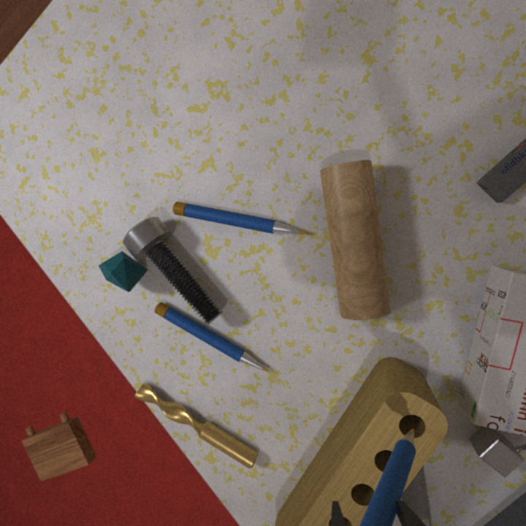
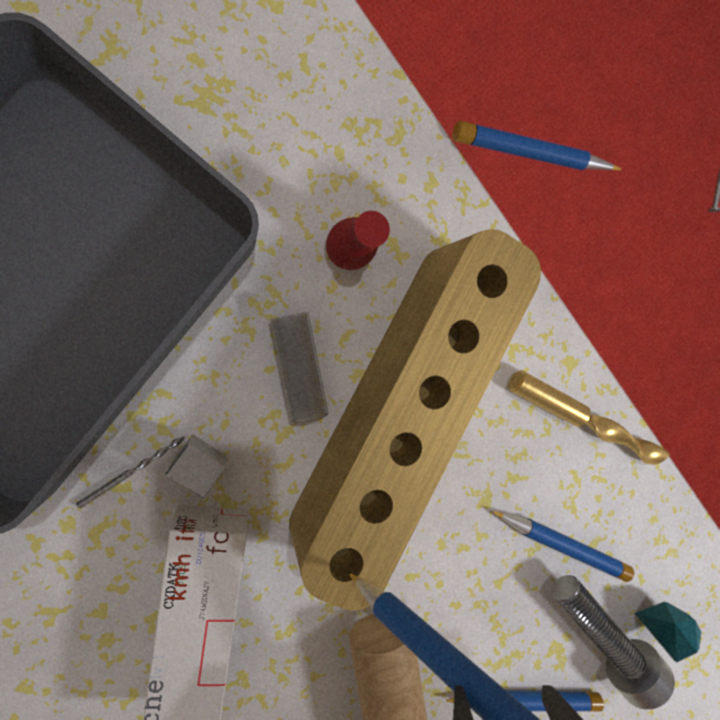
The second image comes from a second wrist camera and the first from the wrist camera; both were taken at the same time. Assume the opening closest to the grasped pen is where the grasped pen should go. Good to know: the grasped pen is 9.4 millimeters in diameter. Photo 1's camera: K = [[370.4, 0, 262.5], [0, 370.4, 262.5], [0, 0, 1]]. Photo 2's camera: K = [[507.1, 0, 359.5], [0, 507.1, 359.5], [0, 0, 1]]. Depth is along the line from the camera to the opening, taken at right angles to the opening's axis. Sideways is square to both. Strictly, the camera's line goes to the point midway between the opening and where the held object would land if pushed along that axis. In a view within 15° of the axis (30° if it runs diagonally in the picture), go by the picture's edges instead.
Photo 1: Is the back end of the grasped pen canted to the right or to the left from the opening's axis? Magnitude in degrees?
left, 17 deg
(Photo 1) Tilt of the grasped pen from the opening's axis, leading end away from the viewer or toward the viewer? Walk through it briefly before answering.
Leading end at [413, 429]
50 mm back along its center line: [392, 481]
If it were straight, that would be at [437, 500]
The difference has a component of 20.6 px toward the viewer
At about 2.39 px/mm, that's 20.6 / 2.39 = 8.6 mm
Its back end leans asin(8.6 / 50) = 10° that way, so its leading end points away from the viewer
So: away
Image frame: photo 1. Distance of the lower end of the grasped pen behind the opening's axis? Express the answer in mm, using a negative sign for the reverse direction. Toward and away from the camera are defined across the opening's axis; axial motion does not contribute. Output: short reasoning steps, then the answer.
Photo 1: leading end at [413, 429], opening at [412, 426]
Photo 2: leading end at [350, 574], opening at [346, 564]
Let g be the gap along the axis, d the offset away from photo 1's camera, and s the offset to the right in photo 1
s ≈ 0.0 mm
In photo 1 it looks 1.4 mm out along the axis: 0.52 g + 0.86 d = 1.4
In photo 2 it looks 3.9 mm out along the axis: 0.47 g - 0.88 d - 0.04 s = 3.9
Solving: g = 5.3 mm, d = -1.6 mm
So: -1.6
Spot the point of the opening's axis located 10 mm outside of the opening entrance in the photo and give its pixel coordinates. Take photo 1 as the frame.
[415, 437]
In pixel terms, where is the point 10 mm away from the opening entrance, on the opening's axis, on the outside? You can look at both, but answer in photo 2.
[351, 577]
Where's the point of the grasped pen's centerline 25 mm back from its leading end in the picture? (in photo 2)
[389, 609]
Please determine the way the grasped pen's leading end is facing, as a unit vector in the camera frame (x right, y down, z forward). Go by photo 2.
[-0.54, -0.12, 0.84]
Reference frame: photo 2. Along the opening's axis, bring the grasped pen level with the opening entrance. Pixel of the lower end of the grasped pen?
[348, 568]
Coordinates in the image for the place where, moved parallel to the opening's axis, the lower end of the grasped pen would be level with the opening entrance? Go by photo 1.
[411, 423]
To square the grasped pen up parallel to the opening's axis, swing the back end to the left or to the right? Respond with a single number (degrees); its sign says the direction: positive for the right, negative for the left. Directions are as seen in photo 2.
-16
